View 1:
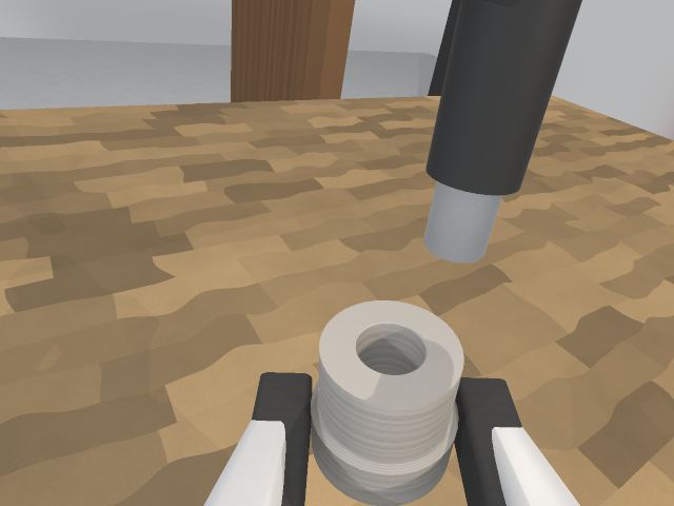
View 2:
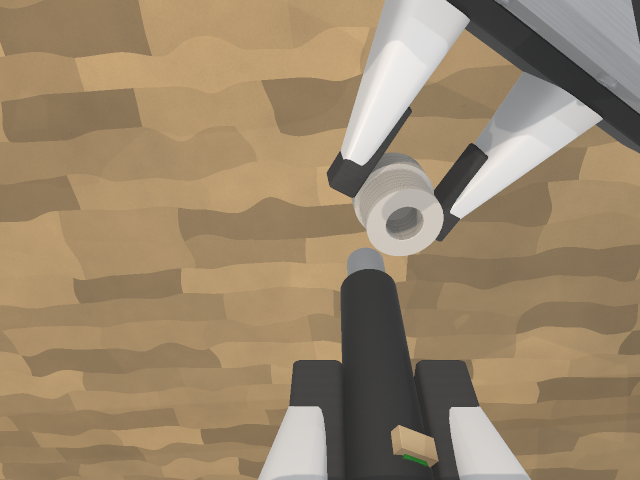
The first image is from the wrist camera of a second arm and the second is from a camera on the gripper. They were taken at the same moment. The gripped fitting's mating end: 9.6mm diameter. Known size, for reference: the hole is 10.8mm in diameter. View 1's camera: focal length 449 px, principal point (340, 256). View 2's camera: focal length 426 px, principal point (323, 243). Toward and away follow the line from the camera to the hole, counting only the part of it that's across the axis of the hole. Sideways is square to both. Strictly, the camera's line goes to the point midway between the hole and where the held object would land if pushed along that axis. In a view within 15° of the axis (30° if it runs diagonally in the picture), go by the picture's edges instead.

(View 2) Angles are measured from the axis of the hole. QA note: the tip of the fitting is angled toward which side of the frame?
Right
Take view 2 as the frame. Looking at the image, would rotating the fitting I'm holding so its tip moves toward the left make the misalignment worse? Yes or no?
No
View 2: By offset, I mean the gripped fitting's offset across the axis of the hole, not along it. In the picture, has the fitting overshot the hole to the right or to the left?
It has overshot to the left.
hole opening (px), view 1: (390, 346)
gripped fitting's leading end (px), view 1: (453, 247)
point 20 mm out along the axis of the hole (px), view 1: (404, 235)
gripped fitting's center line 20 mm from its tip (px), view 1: (487, 118)
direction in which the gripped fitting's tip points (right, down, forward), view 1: [-0.10, 0.85, 0.51]
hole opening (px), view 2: (405, 224)
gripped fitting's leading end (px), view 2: (365, 261)
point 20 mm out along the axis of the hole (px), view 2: (425, 265)
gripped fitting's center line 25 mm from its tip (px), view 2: (372, 331)
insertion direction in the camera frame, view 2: [-0.08, -0.54, 0.83]
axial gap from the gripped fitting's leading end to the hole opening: 11.9 mm
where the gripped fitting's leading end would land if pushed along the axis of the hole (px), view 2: (358, 237)
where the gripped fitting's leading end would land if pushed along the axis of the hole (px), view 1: (441, 305)
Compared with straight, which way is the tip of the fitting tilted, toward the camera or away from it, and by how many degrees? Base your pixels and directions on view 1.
Toward the camera, 4°
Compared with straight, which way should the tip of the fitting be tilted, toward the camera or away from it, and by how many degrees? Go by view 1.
Away from the camera, 4°
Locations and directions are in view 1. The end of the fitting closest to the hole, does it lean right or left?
It leans left.
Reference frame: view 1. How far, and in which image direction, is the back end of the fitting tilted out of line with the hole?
4° to the right
